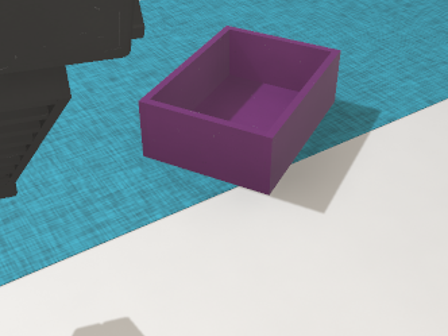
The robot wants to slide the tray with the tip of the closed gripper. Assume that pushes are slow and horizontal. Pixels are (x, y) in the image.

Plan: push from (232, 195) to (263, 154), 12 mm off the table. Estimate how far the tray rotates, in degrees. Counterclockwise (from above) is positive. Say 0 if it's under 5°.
13
